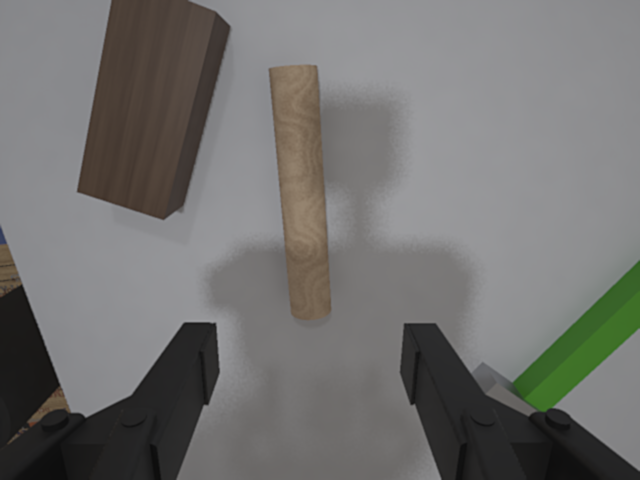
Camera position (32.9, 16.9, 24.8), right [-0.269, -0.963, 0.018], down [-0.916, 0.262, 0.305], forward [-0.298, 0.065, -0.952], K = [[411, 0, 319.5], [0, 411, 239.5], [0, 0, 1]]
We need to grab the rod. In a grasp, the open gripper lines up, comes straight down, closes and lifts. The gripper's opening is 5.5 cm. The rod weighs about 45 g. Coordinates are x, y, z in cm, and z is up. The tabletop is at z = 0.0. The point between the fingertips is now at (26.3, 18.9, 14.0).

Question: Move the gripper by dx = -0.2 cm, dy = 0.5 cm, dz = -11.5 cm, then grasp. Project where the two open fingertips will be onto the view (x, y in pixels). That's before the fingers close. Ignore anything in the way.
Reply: (255, 240) and (351, 241)

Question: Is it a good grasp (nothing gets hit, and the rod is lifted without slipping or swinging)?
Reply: No.
